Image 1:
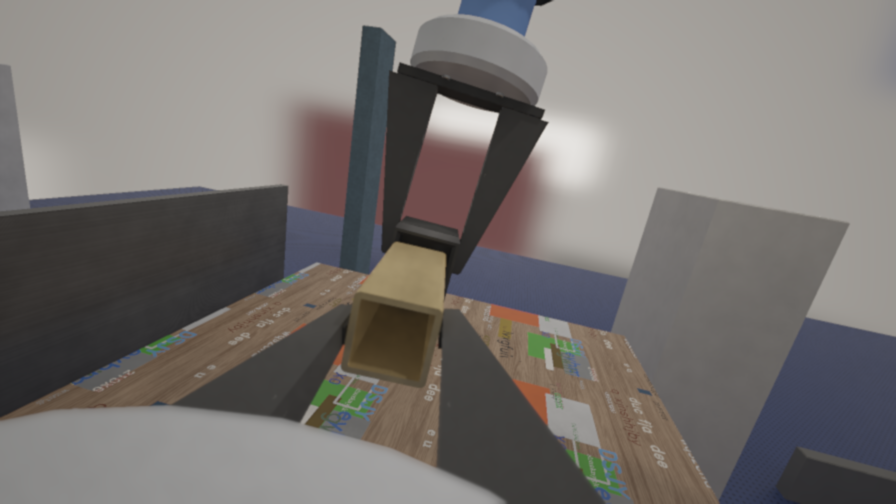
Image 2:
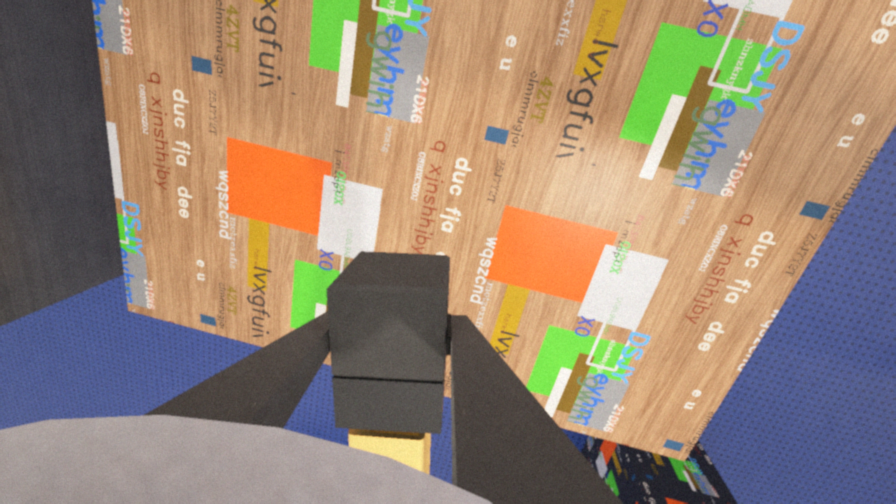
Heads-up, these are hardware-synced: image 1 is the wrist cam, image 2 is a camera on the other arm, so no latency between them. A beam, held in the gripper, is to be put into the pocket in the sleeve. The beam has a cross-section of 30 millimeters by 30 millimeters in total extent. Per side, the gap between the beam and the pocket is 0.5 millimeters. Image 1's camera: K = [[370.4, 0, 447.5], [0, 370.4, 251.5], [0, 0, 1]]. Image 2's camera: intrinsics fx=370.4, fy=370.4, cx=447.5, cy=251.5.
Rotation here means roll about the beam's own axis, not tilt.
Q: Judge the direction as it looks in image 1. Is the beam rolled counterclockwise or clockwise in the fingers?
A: Clockwise
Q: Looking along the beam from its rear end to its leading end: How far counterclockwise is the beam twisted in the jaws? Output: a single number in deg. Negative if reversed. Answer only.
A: -11
